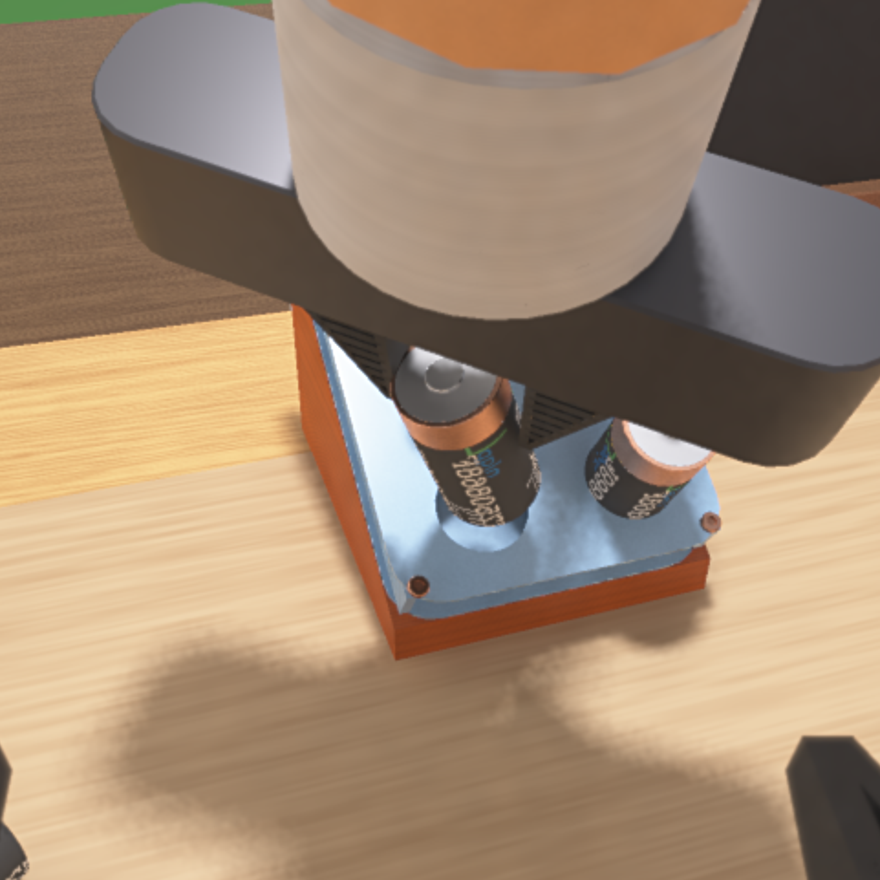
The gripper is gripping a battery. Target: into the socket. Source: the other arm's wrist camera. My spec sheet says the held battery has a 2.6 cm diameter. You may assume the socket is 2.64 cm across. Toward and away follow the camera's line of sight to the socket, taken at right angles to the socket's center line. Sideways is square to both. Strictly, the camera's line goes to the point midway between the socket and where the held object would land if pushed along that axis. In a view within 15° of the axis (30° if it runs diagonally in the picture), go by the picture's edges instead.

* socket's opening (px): x=482, y=506
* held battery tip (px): x=491, y=482
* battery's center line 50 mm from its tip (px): x=445, y=377
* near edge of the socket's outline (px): x=461, y=545
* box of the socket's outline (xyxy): [435, 462, 528, 551]
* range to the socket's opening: 30.0 cm
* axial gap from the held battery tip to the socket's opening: 1.73 cm
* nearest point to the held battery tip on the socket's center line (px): x=495, y=482
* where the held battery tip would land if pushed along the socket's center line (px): x=478, y=507

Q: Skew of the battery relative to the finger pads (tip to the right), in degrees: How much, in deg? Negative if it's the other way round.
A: +16.5

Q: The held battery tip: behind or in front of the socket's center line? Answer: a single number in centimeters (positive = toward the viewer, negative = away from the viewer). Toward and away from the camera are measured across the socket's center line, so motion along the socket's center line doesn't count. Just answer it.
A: +0.07

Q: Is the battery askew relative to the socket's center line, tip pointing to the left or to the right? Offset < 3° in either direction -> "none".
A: right
